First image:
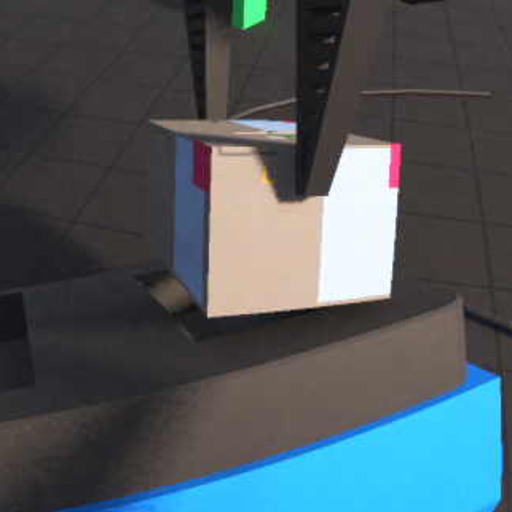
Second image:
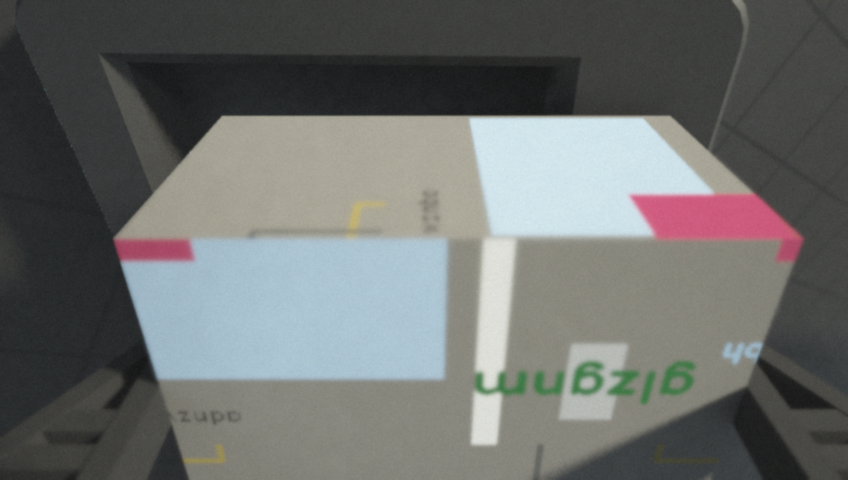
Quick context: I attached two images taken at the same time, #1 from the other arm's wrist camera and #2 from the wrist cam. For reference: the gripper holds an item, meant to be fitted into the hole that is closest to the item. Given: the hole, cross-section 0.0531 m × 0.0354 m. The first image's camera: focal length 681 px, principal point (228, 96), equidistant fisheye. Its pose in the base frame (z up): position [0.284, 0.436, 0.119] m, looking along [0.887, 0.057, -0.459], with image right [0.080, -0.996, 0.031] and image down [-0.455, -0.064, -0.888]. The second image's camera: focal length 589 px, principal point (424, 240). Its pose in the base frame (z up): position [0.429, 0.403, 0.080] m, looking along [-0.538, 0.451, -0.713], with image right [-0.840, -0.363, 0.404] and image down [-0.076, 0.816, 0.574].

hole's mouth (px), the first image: (242, 284)
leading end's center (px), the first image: (251, 266)
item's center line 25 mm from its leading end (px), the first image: (256, 142)
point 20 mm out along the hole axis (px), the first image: (229, 196)
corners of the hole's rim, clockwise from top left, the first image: (140, 276), (270, 248), (373, 290), (201, 336)
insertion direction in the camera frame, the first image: [0.14, 0.99, 0.00]
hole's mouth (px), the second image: (349, 194)
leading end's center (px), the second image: (443, 241)
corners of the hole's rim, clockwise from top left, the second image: (119, 69), (560, 73), (533, 294), (198, 279)
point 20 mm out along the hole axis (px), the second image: (315, 297)
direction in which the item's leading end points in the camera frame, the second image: [0.00, -0.51, 0.86]
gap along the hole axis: 7.2 mm
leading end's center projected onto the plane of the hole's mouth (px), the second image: (447, 208)
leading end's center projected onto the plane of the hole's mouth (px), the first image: (256, 300)
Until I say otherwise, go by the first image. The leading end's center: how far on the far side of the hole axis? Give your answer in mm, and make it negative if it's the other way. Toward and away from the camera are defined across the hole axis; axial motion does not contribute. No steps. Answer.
-13.4
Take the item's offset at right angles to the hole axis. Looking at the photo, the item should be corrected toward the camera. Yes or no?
No
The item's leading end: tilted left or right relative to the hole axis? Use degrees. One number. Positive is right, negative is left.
-10
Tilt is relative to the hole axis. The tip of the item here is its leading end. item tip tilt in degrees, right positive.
-10
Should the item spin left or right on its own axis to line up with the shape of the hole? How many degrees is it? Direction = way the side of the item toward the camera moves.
right, 1°
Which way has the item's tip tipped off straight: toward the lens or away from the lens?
Away from the lens, by 2°.
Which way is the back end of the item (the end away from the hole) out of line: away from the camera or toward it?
Toward it
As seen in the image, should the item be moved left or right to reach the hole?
Left
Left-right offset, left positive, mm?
-2.4 mm
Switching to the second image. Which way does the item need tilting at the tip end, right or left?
Right
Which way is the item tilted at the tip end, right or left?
Left
